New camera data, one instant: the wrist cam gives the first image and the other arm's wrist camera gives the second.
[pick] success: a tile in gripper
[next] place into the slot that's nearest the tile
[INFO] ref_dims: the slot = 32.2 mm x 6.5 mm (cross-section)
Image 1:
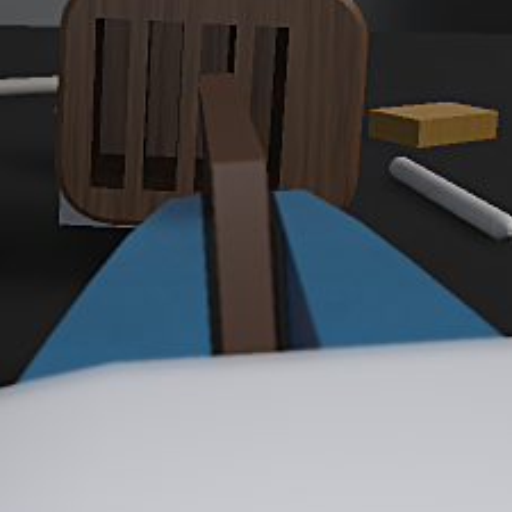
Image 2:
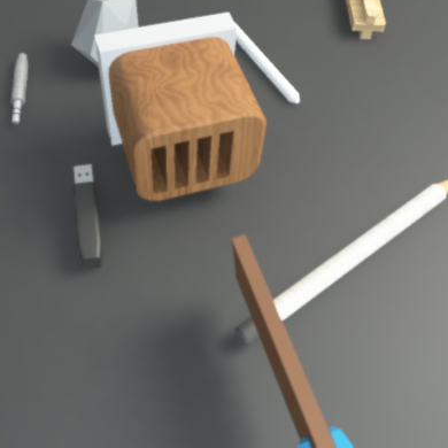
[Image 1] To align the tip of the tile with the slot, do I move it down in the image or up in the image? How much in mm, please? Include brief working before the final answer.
Tip at (221, 173), slot at (214, 109)
Gap along the axis ≈ 48.1 mm
Pushed straight in, it lands at (214, 120)
Its miss has a component of 10.5 px down in the image
Scale that way ≈ 5.25 px/mm
Offset = 10.5 / 5.25 = 2.0 mm
=> Up, 2.0 mm
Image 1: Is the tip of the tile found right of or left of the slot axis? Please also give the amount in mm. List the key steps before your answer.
Tip at (221, 173), slot at (214, 109)
Gap along the axis ≈ 48.1 mm
Pushed straight in, it lands at (214, 120)
Its miss has a component of 0.6 px left
Scale that way ≈ 5.32 px/mm
Offset = 0.6 / 5.32 = 0.1 mm
=> Left, 0.1 mm
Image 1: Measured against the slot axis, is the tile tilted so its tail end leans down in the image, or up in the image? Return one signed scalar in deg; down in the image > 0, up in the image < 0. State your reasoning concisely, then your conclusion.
Tip at (221, 173)
50 mm back along its center line: (234, 242)
If it were straight, that would be at (232, 258)
The difference has a component of 16.2 px up in the image
At about 8.0 px/mm, that's 16.2 / 8.0 = 2.0 mm
Its tail end leans asin(2.0 / 50) = 2° that way, so its tip points down in the image
=> -2
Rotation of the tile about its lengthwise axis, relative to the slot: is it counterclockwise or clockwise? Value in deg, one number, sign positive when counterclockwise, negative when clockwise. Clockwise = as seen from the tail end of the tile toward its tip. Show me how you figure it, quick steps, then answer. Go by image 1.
Across its tip, its midline runs from (204, 174) to (238, 172)
Matched to the slot, that would run from (204, 172) to (238, 174)
So it's rolled about 7° counterclockwise
=> 7
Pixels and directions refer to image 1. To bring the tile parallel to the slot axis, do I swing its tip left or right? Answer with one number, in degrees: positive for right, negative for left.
0
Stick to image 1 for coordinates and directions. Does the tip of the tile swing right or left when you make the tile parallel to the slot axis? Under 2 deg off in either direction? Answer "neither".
neither
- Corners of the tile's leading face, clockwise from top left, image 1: (198, 74), (232, 72), (244, 269), (210, 271)
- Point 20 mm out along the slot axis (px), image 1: (217, 128)
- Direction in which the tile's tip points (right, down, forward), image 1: [-0.03, -0.17, 0.99]
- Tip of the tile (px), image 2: (240, 256)
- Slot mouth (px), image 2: (203, 160)
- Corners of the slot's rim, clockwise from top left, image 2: (197, 138), (212, 135), (209, 181), (195, 184)
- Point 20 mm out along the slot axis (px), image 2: (217, 197)
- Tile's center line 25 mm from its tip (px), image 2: (262, 312)
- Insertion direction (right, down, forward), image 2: [-0.33, -0.77, 0.55]
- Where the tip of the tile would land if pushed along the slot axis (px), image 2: (203, 163)
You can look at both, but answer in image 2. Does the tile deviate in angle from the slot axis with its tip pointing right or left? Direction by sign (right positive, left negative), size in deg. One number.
-1
